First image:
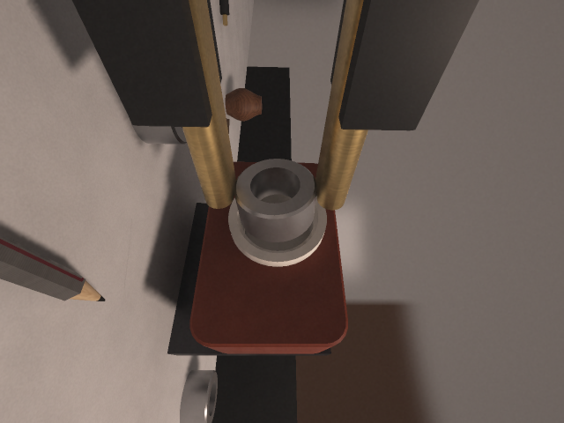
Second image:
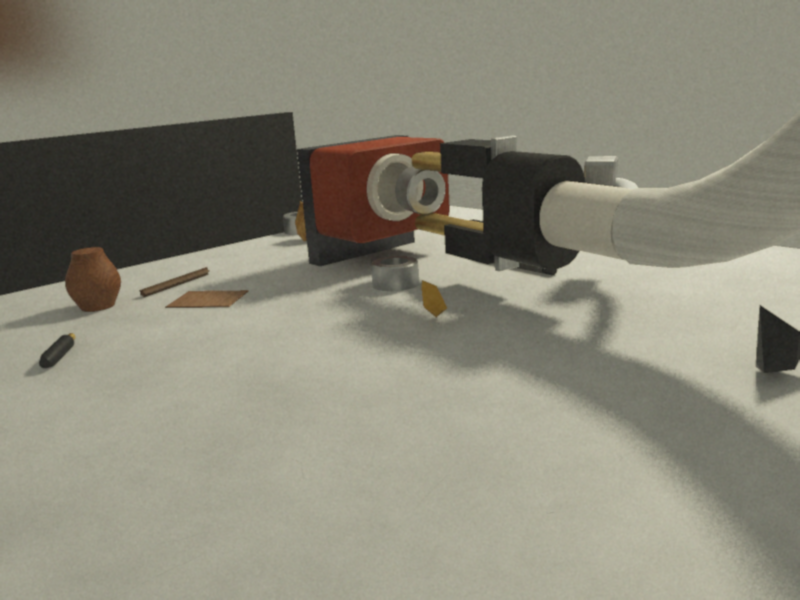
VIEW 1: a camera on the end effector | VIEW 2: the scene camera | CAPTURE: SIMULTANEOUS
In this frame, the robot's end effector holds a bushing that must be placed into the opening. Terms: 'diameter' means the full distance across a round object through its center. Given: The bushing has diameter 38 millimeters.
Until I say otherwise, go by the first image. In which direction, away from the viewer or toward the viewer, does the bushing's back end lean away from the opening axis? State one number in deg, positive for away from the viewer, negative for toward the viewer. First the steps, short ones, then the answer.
If it were straight, the bushing would be seen about 31° from end-on
It's seen about 39° from end-on
Its back end leans 39 - 31 = 8° away from the viewer, so its leading end points toward the viewer
So: +8
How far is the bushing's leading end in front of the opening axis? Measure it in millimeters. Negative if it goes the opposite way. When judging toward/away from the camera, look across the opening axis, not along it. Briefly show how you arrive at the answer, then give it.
The first image: leading end at [276, 210], opening at [277, 215]
The second image: leading end at [414, 188], opening at [398, 187]
Let g be the gap along the axis, d the offset away from the first image's camera, and s the offset to the right in the first image
s ≈ -0.5 mm
In the first image it looks 2.2 mm out along the axis: 0.5 g + 0.86 d = 2.2
In the second image it looks 13.4 mm out along the axis: 0.64 g - 0.75 d - 0.18 s = 13.4
Solving: g = 14.2 mm, d = -5.7 mm
So: +5.7
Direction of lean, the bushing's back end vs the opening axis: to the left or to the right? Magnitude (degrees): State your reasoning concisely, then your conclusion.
Leading end at [276, 210]
10 mm back along its center line: [276, 197]
If it were straight, that would be at [277, 199]
The difference has a component of 1.0 px to the left
At about 2.08 px/mm, that's 1.0 / 2.08 = 0.5 mm
Its back end leans asin(0.5 / 10) = 3° that way, so its leading end points to the right
So: left, 3 deg
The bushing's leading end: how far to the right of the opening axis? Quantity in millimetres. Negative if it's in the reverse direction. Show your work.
Leading end at [276, 210], opening at [277, 215]
Gap along the axis ≈ 14.2 mm
Pushed straight in, it lands at [276, 223]
Its miss has a component of 0.9 px to the left
Scale that way ≈ 1.78 px/mm
Offset = 0.9 / 1.78 = 0.5 mm
So: -0.5
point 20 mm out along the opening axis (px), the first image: [278, 195]
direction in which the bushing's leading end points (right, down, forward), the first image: [0.03, 0.63, 0.78]
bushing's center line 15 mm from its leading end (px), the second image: [424, 191]
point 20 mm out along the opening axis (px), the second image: [413, 189]
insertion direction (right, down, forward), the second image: [-0.64, -0.19, 0.75]
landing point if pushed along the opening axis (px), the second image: [403, 187]
